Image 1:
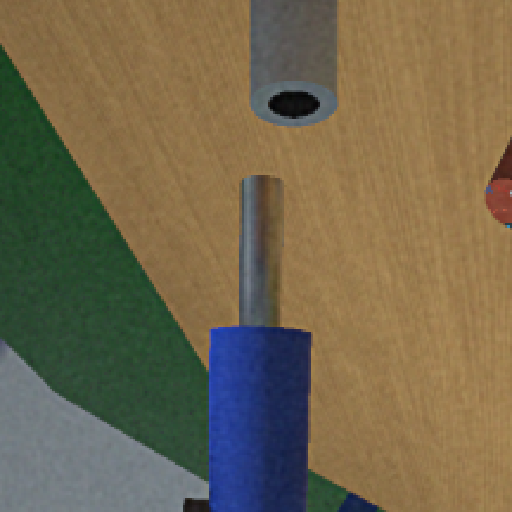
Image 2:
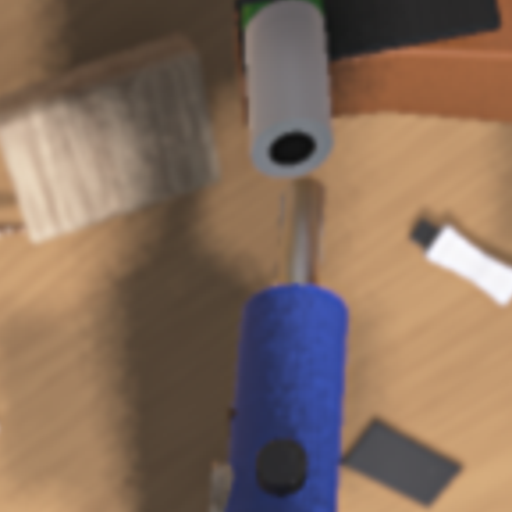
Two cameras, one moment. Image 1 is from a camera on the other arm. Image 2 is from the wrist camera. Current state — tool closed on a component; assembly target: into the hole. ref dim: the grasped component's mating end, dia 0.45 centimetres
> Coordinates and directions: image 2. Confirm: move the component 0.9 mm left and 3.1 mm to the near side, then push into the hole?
No. That move goes the wrong way. Tilt the component's rear end 7° right, pivoting on its tip. Move the component 0.9 mm left and 3.1 mm to the far side. Then slide it straight in.
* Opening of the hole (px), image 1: (293, 104)
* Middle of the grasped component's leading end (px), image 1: (262, 181)
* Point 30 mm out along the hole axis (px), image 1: (294, 400)
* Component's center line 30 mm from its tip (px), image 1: (258, 479)
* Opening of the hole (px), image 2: (292, 149)
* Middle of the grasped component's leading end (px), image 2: (303, 191)
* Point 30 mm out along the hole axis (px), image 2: (309, 396)
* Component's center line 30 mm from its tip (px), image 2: (284, 454)
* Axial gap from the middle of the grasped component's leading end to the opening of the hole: 8.1 mm
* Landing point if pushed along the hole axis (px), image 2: (299, 126)
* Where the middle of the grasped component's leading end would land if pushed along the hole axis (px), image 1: (262, 100)
